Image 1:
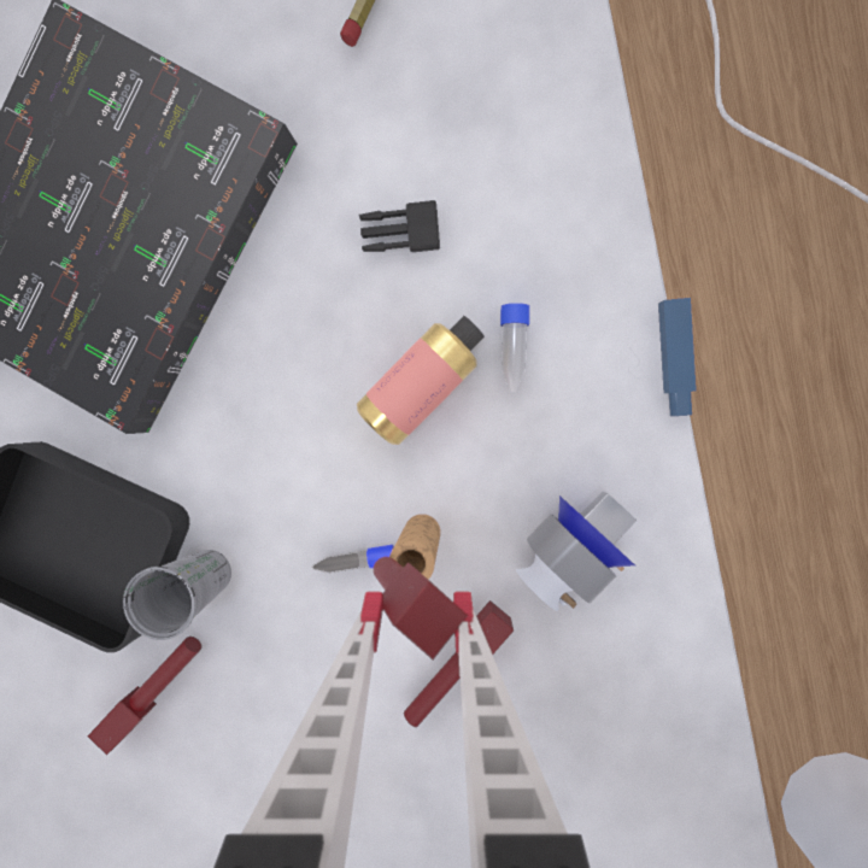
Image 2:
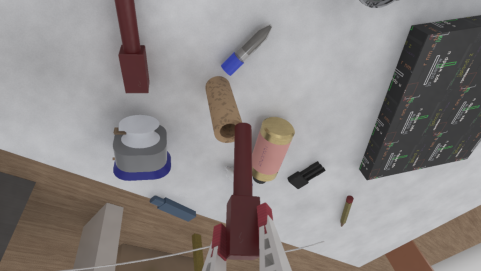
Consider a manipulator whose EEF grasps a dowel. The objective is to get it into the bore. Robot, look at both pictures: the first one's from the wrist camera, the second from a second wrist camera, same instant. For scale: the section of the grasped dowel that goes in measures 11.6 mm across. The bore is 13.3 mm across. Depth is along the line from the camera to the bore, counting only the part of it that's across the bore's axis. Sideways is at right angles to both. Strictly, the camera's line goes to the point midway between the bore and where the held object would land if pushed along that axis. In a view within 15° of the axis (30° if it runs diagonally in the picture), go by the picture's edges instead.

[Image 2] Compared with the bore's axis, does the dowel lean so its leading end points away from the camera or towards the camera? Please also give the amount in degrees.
towards, 14.2°

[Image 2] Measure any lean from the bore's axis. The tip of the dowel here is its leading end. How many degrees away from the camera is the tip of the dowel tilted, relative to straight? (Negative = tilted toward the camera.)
-14.2°

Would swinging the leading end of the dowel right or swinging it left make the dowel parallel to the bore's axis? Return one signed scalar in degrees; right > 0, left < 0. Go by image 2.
-14.6

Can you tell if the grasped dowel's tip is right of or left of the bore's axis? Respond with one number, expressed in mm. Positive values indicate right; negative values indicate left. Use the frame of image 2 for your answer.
+10.1

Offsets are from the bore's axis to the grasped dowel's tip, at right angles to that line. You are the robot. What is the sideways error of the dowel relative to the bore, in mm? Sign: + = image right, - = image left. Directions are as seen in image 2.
+10.1 mm

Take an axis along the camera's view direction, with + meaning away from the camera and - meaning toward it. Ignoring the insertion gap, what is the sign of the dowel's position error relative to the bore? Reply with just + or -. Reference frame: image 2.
-

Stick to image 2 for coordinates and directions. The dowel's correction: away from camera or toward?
Away from the camera.
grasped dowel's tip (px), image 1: (385, 569)
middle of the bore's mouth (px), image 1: (411, 564)
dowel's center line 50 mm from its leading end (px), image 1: (408, 595)
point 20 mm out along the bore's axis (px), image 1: (406, 578)
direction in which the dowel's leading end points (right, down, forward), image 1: [-0.26, 0.08, 0.96]
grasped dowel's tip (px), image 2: (243, 127)
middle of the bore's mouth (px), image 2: (229, 131)
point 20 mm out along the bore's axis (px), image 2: (234, 151)
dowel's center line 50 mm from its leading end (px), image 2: (242, 198)
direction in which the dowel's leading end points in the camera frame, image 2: [0.01, -0.85, 0.52]
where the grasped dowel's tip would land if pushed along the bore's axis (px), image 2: (241, 122)
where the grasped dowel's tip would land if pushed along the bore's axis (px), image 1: (387, 565)

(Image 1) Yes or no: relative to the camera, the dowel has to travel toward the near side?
Yes

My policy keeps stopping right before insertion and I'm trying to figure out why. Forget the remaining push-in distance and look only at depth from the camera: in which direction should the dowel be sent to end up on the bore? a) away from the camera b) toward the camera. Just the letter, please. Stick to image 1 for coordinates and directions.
b
